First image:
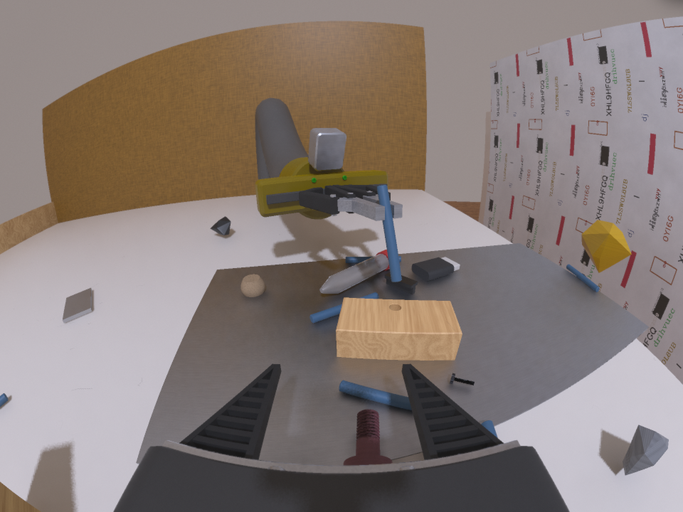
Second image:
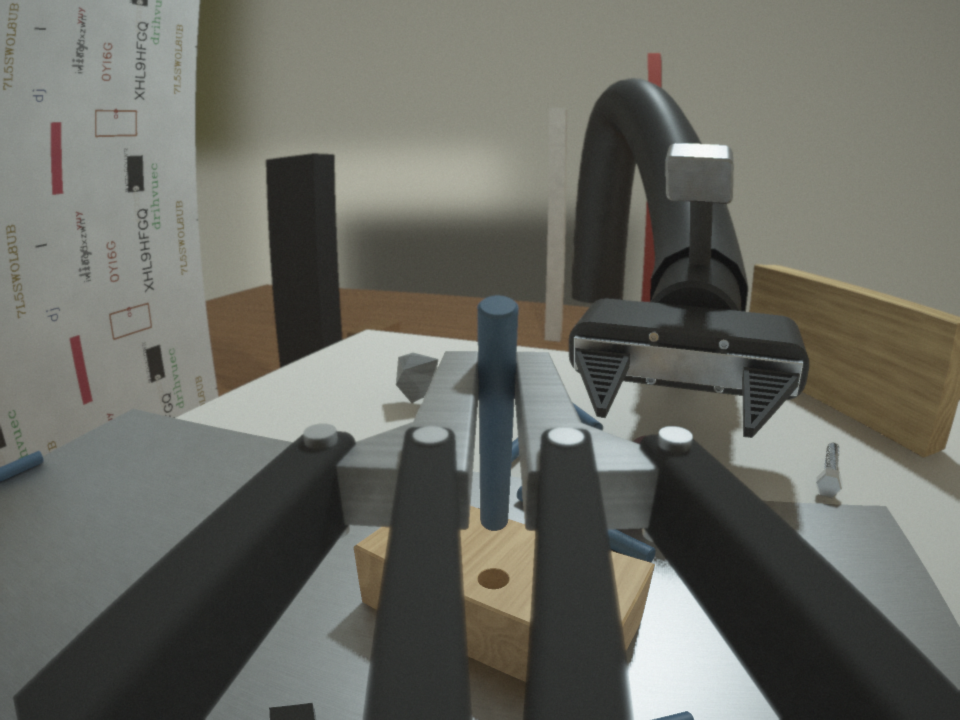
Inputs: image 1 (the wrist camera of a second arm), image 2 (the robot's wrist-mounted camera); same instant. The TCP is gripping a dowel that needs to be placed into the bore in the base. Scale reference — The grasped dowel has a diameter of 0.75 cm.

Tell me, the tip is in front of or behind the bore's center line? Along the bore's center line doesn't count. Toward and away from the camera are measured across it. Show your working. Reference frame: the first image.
The first image: tip at [396, 281], bore at [395, 307]
The second image: tip at [494, 520], bore at [493, 578]
Let g be the gap along the axis, d the offset away from the first image's camera, and s the offset to the right in the first image
s ≈ -0.5 mm
In the first image it looks 18.5 mm out along the axis: 0.83 g + 0.55 d = 18.5
In the second image it looks 15.7 mm out along the axis: 0.75 g - 0.54 d + 0.38 s = 15.7
Solving: g = 21.8 mm, d = 0.8 mm
Final answer: Behind
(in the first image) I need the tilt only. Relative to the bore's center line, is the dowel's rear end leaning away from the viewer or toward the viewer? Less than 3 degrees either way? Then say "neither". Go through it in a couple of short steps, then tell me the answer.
If it were straight, the dowel would be seen about 62° from end-on
It's seen about 79° from end-on
Its rear end leans 79 - 62 = 17° away from the viewer, so its tip points toward the viewer
Final answer: Away
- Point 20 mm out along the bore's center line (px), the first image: [397, 283]
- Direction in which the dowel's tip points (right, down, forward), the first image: [0.16, 0.98, 0.07]
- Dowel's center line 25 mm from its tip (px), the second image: [495, 460]
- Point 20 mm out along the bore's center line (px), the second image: [494, 523]
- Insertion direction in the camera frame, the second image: [0.00, 0.95, 0.31]
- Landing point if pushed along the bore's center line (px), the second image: [493, 580]
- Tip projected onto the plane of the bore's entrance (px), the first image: [394, 306]
